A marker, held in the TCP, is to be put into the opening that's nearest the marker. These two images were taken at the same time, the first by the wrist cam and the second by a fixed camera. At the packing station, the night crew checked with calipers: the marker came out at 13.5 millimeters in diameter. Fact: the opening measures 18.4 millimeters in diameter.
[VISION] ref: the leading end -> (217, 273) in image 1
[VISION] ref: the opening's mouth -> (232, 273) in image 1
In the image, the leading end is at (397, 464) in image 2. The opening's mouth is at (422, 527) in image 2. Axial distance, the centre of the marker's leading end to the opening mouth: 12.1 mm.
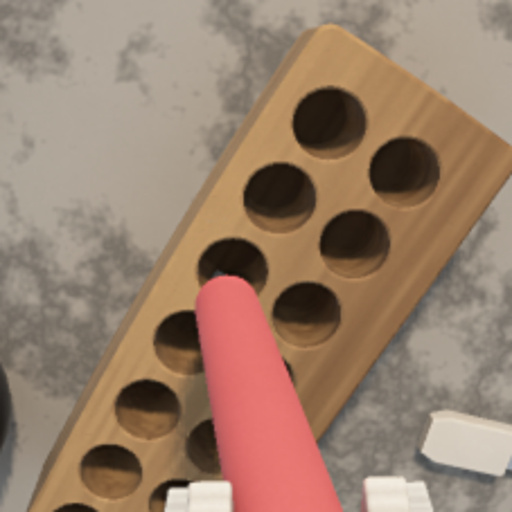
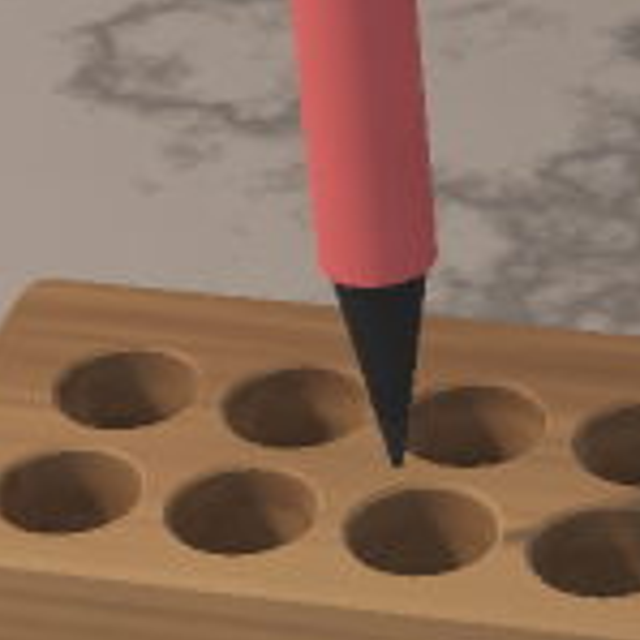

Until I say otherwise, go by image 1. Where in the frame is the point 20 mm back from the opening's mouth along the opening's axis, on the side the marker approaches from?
(233, 295)
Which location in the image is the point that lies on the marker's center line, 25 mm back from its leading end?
(226, 304)
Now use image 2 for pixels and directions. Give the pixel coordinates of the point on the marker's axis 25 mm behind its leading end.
(378, 267)
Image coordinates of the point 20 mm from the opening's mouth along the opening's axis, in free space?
(412, 384)
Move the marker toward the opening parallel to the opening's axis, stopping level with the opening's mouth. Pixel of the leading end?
(404, 550)
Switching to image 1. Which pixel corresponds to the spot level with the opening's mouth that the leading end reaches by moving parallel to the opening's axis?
(217, 261)
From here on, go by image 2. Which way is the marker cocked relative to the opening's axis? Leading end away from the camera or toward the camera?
Toward
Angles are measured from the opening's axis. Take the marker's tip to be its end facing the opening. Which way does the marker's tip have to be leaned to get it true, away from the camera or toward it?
Away
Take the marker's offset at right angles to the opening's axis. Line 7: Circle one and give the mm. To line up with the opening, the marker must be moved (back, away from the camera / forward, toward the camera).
Back, away from the camera, 4.4 mm
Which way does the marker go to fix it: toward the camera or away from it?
Away from the camera, 4.4 mm.
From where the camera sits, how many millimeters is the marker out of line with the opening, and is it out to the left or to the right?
2.4 mm, to the left
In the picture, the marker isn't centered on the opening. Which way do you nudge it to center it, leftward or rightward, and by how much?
Rightward, 2.4 mm
